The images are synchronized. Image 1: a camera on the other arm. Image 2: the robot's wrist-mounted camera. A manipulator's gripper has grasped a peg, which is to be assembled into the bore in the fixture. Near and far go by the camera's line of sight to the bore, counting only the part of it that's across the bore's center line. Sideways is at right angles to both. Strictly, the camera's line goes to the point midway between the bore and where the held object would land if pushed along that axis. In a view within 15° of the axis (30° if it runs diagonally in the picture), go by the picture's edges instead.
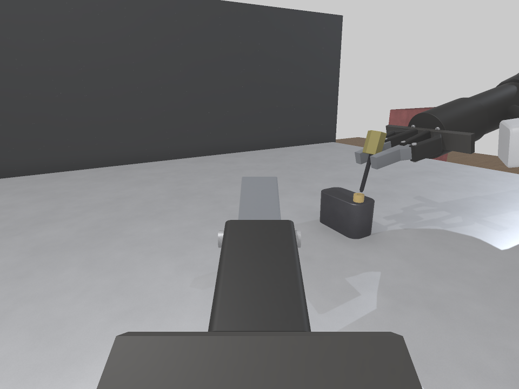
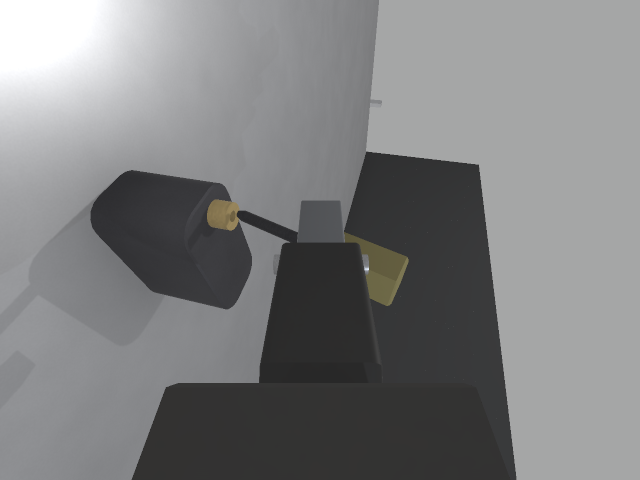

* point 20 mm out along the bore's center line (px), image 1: [360, 177]
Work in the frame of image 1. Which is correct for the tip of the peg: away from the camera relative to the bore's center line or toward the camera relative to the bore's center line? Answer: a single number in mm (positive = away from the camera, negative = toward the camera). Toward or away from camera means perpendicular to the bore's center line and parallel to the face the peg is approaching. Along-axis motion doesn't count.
-1.6
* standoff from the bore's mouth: 3.6 mm
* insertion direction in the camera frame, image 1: [0.03, 0.95, 0.32]
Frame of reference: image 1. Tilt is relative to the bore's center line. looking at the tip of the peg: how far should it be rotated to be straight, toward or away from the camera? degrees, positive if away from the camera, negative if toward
+11°
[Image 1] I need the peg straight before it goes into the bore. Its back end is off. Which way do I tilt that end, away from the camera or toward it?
Toward the camera.
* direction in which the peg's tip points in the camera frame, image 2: [-0.87, -0.36, 0.33]
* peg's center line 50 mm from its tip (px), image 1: [372, 149]
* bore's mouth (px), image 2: [232, 216]
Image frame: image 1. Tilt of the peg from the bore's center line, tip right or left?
left
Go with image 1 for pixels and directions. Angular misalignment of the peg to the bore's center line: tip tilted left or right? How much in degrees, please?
left, 9°
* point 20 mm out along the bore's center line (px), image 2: [277, 224]
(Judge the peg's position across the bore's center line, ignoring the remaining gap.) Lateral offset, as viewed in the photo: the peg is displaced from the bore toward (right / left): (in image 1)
Right
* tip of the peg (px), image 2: [238, 213]
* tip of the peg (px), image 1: [361, 192]
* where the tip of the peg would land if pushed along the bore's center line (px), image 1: [360, 194]
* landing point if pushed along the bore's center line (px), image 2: [231, 212]
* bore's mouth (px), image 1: [358, 194]
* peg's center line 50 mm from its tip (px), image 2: [347, 260]
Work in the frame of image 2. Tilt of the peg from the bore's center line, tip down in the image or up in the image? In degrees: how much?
up, 11°
